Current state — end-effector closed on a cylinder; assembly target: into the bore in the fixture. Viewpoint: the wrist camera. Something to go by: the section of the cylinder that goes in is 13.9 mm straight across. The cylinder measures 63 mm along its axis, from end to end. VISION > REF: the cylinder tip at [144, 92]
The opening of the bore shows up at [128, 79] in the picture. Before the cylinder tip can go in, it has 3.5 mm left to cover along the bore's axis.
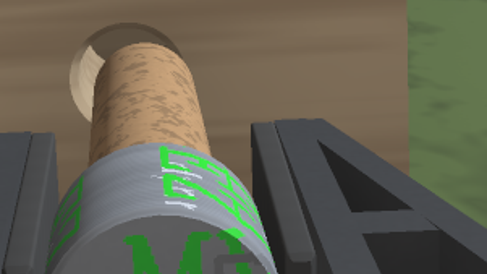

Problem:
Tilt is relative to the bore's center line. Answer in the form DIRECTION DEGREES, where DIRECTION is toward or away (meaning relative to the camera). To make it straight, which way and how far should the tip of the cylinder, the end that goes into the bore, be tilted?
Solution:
toward 3

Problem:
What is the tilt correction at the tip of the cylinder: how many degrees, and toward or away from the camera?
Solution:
3° toward the camera

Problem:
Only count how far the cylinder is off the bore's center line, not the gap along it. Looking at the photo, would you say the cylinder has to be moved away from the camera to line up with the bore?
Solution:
No

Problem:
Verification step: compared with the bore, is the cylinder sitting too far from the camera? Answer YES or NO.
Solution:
YES

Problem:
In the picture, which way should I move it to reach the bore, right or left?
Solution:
left

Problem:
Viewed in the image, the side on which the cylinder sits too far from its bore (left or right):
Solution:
Right

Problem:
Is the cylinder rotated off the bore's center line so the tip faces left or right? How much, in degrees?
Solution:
1 deg left

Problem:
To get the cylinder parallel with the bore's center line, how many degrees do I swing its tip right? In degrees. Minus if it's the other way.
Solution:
1

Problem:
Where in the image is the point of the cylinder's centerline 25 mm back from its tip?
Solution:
[149, 158]

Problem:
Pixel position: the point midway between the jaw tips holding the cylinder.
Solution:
[155, 194]

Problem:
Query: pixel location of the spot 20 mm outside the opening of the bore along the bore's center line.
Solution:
[128, 136]

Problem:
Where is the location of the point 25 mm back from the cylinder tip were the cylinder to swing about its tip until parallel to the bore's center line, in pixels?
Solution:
[147, 171]

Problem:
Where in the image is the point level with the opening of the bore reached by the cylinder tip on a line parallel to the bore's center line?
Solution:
[143, 83]

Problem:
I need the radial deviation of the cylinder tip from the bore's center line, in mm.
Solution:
2.3
